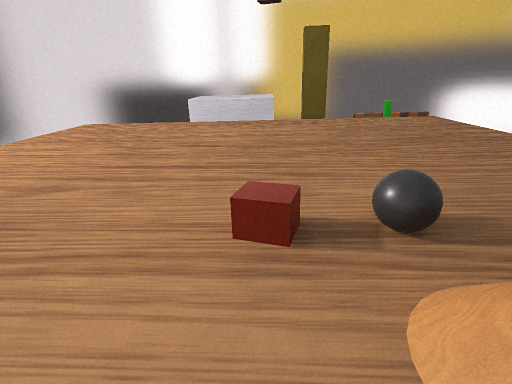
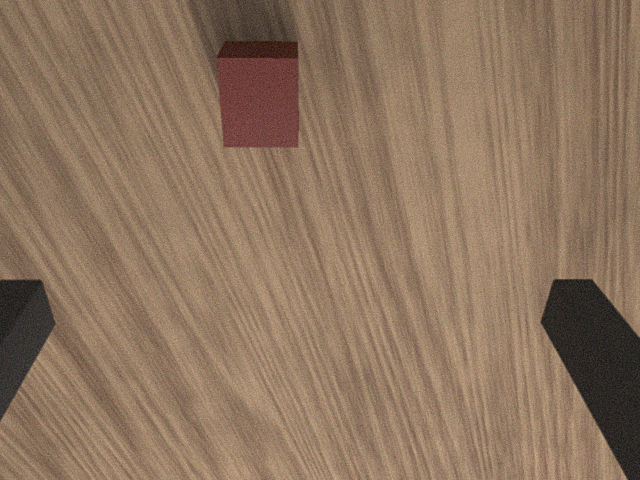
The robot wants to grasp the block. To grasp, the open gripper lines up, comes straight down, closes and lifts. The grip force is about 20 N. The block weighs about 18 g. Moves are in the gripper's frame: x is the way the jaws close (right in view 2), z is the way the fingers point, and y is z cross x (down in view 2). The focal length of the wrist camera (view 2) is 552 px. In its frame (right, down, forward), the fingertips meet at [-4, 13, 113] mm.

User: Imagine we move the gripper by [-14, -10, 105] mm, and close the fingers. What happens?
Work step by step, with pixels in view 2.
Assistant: Open fingertips: [118, 92] and [405, 95]
Their height above the table: 13 mm
Way in: clear.
The fingers overlap it by 11 mm from their tips.
Width at the pads: 25 mm
Once gripped, the pads press on it head-on.
Weight: about 18 g
Center of mass: [261, 93], 0 mm horizontally from the middle of where it's gripped
The pads can hold that.
Answer: It's held firmly, and lifts cleanly.

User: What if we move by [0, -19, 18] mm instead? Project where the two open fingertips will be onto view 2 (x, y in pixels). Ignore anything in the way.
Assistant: [61, 177] and [536, 179]
